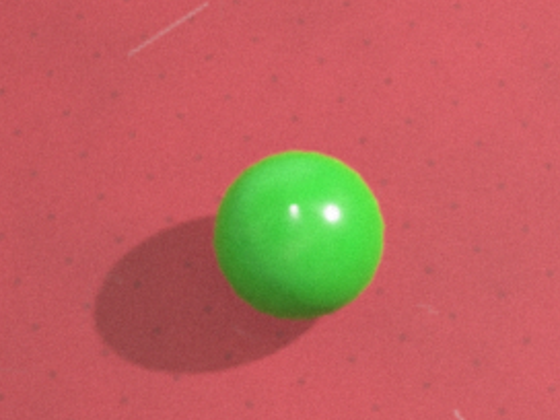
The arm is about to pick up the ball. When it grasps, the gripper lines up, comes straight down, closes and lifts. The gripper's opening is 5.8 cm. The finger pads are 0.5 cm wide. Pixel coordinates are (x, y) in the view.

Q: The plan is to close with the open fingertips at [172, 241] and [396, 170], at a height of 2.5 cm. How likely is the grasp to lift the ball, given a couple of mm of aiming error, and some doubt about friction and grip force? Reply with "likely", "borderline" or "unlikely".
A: likely
